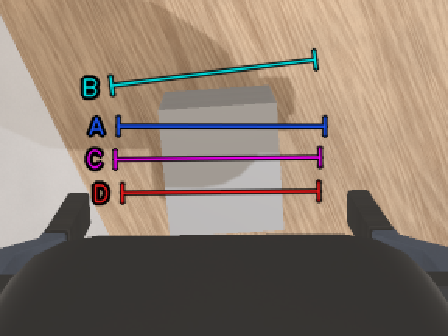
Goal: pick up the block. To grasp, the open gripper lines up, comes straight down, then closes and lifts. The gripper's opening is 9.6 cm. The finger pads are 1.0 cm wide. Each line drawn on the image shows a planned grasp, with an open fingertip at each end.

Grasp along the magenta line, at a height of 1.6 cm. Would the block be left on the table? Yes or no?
No
